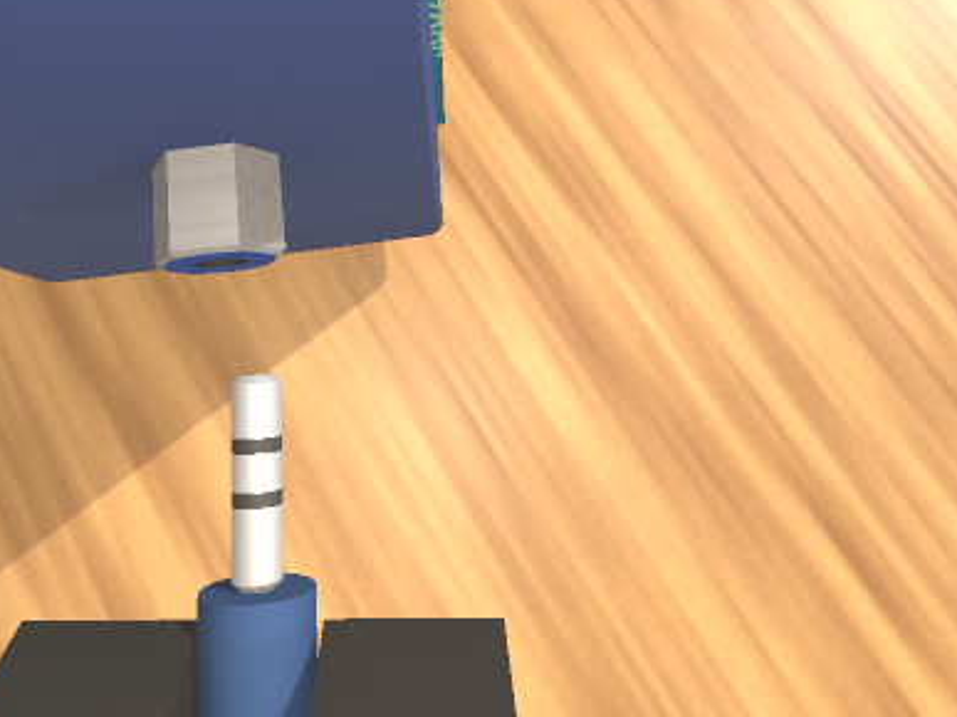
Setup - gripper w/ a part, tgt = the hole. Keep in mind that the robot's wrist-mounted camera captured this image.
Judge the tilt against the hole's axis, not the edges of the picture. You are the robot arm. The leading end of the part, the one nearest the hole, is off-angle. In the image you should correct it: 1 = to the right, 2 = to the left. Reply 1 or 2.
2

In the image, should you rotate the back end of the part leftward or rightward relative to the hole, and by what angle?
Rightward, 3.2°

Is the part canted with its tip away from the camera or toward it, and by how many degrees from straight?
Tip toward the camera, 5.0°

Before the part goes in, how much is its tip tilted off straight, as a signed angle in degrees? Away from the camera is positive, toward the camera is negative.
-5.0°

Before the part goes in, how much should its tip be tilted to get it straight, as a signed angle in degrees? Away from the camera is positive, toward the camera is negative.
+5.0°

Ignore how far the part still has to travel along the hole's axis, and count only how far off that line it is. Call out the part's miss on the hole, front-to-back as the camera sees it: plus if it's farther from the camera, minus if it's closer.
-3 mm

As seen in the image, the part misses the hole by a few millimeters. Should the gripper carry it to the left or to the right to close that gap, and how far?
To the left, 2 mm
